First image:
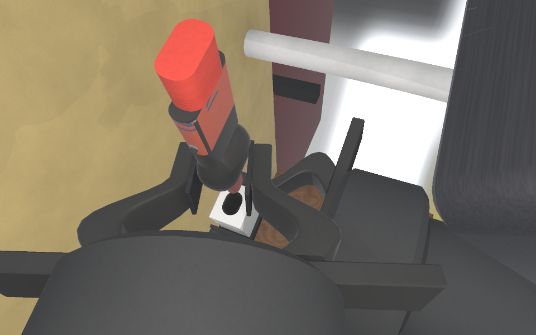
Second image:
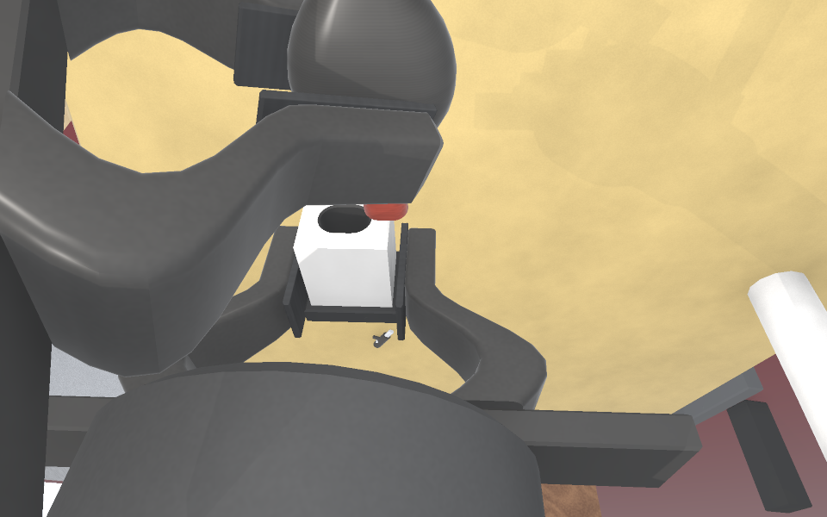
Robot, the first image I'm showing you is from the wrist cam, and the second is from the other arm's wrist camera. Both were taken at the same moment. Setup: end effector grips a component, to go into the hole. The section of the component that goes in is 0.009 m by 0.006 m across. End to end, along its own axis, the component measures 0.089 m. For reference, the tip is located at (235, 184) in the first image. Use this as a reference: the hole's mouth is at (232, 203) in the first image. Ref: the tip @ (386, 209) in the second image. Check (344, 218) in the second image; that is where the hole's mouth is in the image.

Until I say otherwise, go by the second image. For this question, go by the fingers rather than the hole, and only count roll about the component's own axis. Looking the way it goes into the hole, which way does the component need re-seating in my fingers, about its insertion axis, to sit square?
Counterclockwise
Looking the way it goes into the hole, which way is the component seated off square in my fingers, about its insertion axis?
Clockwise
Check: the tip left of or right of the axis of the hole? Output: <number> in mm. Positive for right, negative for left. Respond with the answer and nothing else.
8.7
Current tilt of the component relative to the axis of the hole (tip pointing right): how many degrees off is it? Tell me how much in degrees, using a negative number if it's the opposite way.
1
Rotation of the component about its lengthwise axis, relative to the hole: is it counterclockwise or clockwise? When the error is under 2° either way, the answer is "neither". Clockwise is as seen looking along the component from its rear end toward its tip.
neither
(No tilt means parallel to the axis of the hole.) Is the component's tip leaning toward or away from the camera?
It's leaning away from the camera.
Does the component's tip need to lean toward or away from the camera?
It needs to lean toward the camera.
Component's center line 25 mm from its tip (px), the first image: (227, 164)
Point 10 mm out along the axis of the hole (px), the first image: (226, 196)
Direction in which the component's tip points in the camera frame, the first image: [0.01, 0.34, 0.94]
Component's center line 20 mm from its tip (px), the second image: (379, 139)
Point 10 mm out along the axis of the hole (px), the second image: (338, 181)
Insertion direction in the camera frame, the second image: [0.02, 0.63, 0.78]
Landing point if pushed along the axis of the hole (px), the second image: (386, 211)
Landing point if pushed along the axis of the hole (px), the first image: (235, 184)
